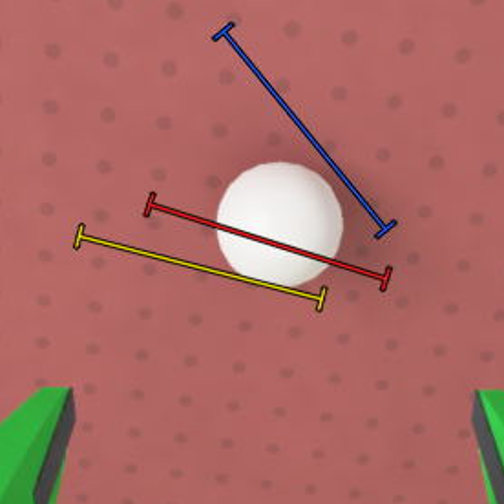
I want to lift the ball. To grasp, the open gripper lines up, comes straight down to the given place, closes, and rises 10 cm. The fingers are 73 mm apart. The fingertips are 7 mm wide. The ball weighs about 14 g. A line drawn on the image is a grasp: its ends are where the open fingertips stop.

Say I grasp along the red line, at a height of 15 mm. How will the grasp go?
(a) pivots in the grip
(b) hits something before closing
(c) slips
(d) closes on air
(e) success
e
